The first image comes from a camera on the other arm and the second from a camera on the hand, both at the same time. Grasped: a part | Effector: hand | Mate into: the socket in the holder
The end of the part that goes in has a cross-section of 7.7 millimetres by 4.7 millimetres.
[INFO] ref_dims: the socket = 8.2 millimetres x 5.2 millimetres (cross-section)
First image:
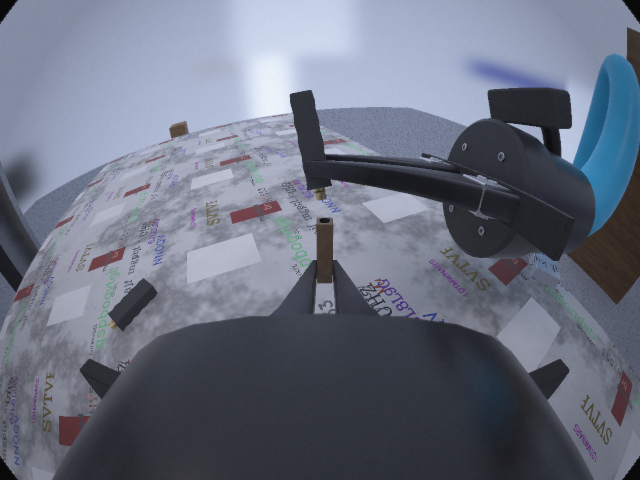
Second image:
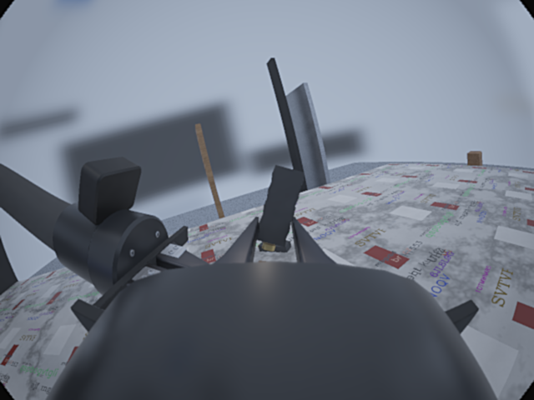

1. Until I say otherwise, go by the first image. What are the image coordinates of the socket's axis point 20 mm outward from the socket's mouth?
(324, 178)
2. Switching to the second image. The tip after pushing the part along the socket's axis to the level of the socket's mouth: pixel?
(266, 262)
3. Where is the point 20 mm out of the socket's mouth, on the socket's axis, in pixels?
(268, 235)
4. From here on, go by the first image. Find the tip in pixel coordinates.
(321, 199)
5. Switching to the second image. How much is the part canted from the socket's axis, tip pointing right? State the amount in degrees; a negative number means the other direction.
-10.2
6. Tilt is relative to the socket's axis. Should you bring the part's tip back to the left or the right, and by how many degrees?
The right, 10.2°
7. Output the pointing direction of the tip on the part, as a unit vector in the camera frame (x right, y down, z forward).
[-0.25, 0.97, 0.08]
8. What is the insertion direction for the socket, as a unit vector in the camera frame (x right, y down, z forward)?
[-0.07, 0.97, 0.25]
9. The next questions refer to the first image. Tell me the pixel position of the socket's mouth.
(324, 220)
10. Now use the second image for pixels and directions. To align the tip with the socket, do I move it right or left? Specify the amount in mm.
0.2 mm left
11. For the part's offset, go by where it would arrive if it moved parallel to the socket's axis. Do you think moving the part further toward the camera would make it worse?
No
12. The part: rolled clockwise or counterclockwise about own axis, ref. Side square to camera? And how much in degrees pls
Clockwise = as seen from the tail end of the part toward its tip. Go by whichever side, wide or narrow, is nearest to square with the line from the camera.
Can't tell exactly from this view: probably between 18.0° clockwise and 18.0° counterclockwise. I'd look again from closer, or from another side.
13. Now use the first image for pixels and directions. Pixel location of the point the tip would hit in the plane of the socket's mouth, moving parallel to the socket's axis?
(321, 220)
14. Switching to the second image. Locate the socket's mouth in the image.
(266, 263)
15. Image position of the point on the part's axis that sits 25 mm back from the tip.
(278, 210)
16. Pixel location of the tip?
(267, 249)
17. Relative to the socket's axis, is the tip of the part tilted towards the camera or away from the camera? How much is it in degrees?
10.3° towards
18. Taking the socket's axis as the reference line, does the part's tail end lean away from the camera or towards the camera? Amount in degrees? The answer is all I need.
10.3° away
